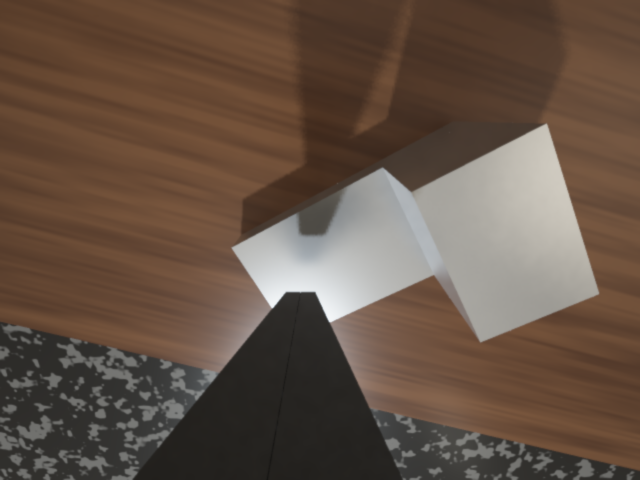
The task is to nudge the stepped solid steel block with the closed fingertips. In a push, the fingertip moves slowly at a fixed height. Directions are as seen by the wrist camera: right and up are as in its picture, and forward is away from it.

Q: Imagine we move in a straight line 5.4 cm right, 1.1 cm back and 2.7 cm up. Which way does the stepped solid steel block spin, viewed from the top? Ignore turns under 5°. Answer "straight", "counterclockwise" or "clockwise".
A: straight

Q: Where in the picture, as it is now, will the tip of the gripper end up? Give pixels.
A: [454, 226]

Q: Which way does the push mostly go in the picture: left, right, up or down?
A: right

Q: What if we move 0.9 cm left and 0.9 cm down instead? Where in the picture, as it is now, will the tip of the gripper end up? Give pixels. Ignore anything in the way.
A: [278, 324]

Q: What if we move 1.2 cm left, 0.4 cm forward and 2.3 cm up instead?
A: [272, 239]

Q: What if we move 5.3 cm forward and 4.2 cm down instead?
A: [306, 360]

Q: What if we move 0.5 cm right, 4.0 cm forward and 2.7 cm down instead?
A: [316, 339]
